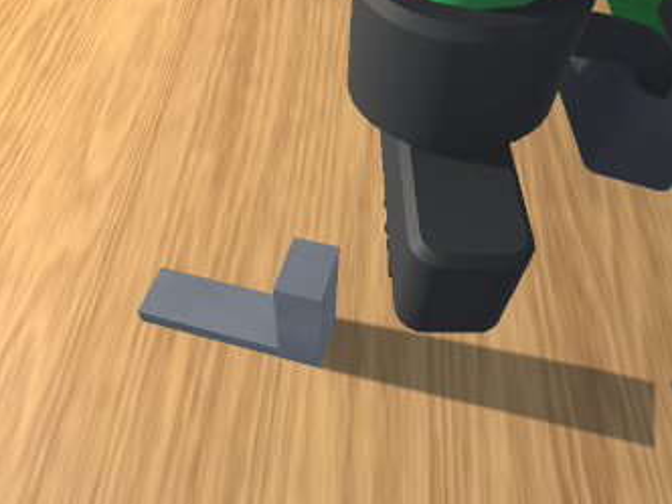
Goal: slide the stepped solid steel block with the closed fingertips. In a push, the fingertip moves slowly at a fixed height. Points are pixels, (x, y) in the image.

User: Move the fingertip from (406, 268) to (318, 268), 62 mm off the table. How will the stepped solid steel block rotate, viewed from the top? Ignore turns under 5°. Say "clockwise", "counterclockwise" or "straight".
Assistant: straight
